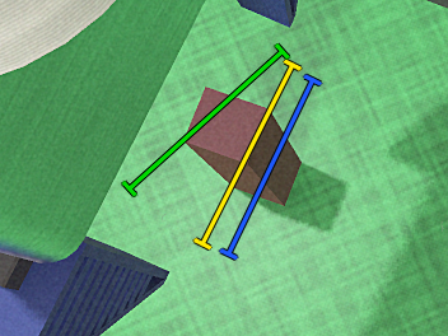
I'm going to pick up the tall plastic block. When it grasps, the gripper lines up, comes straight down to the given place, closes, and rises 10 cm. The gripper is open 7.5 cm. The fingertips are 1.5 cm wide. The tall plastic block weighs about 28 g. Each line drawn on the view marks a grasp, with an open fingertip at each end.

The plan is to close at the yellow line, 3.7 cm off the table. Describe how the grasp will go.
It's held firmly, and lifts cleanly.
